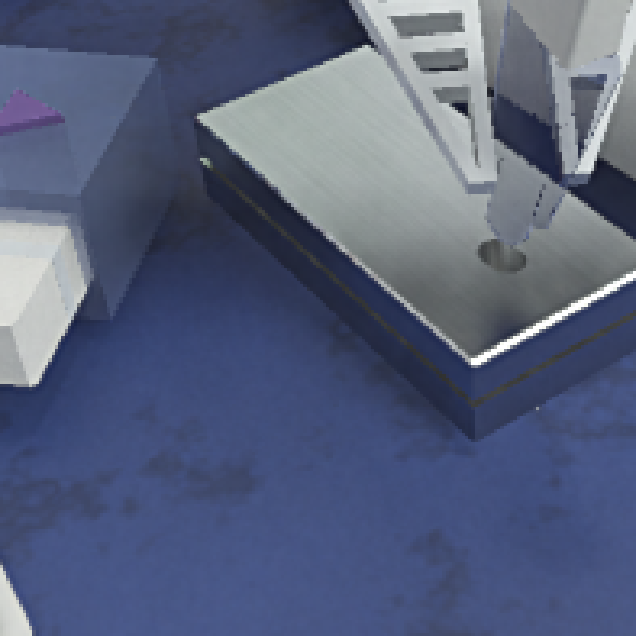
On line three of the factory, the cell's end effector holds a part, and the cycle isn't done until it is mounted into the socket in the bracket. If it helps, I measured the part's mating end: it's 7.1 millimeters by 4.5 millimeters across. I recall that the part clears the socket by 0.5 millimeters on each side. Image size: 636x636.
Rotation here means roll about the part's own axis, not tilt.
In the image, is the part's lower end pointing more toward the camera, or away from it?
away

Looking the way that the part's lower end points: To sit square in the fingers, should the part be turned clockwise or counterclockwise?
clockwise
